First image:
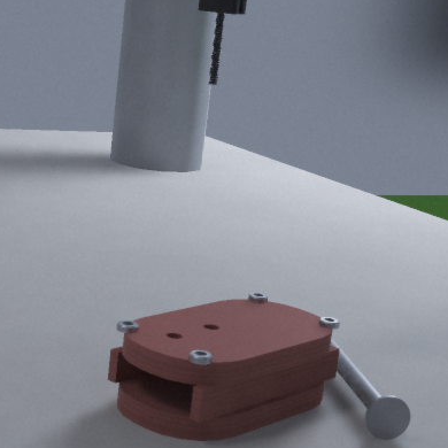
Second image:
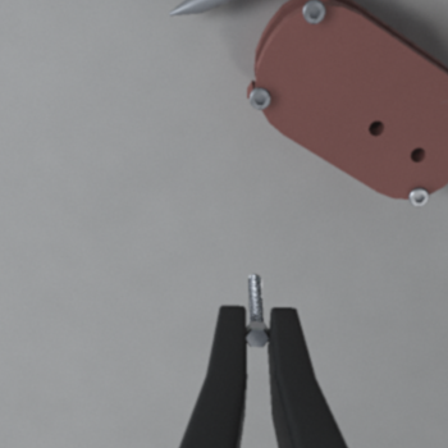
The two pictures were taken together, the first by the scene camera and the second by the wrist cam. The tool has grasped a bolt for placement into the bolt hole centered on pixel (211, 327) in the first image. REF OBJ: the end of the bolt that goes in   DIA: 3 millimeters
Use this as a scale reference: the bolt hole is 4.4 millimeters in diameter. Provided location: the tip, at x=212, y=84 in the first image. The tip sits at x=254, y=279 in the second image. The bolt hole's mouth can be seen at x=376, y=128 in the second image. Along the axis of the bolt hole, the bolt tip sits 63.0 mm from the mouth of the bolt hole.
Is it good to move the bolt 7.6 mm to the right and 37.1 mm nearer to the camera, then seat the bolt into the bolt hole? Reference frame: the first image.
Yes. It's already straight, so go ahead.
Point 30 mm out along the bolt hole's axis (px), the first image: x=223, y=221
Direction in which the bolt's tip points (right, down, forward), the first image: [-0.10, 0.97, 0.21]
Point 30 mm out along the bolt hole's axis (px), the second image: x=394, y=168
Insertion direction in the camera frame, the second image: [-0.01, -0.58, 0.82]
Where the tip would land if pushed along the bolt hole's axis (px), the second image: x=250, y=172
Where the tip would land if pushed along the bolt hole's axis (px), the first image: x=189, y=287
